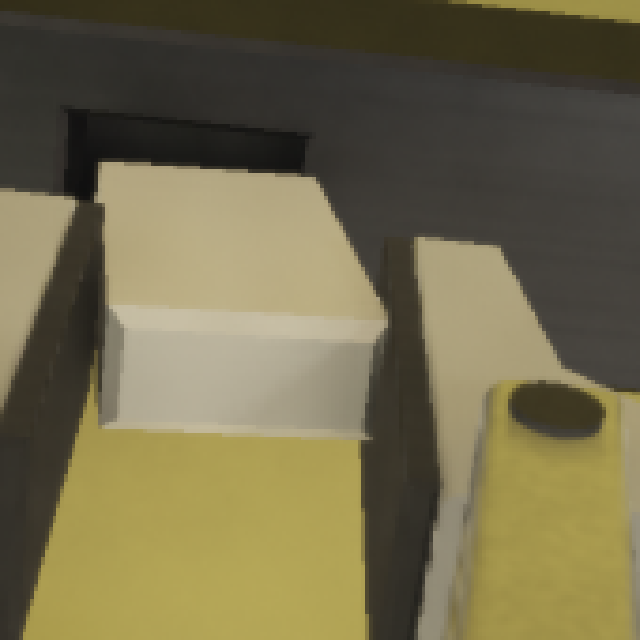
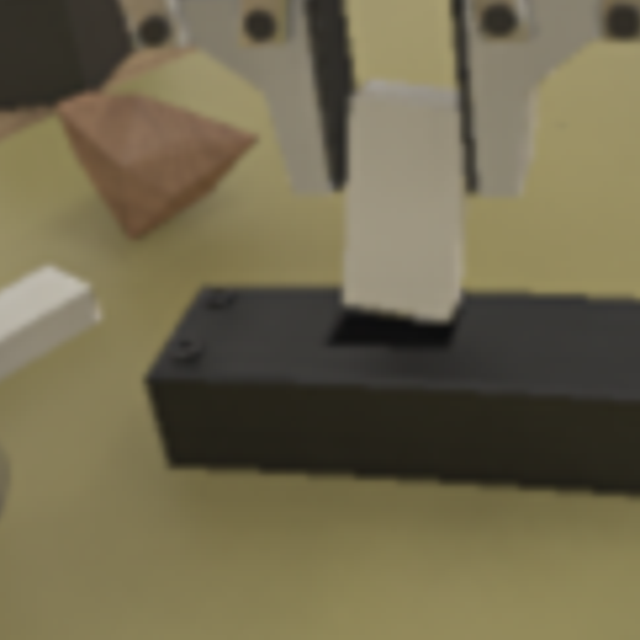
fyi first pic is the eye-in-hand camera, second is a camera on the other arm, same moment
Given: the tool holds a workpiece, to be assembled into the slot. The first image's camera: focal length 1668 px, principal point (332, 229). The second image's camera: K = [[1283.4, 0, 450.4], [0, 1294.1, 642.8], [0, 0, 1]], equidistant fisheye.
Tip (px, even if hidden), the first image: (202, 213)
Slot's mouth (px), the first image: (182, 188)
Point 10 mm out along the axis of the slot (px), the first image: (170, 240)
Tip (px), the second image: (401, 305)
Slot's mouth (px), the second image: (392, 327)
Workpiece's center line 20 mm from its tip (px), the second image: (409, 179)
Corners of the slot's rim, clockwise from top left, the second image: (342, 308), (458, 311), (445, 347), (326, 343)
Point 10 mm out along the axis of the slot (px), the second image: (385, 269)
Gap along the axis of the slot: 4.0 mm
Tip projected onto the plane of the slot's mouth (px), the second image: (404, 328)
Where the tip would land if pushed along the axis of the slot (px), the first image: (206, 193)
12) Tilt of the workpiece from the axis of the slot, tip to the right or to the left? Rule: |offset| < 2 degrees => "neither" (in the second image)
Left
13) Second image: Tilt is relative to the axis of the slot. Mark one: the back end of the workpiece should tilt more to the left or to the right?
left
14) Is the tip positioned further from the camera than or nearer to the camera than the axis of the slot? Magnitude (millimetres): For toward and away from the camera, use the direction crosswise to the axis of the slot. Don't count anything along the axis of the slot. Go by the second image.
0.7 mm nearer
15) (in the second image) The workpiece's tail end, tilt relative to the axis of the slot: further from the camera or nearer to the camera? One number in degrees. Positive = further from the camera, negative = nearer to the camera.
4
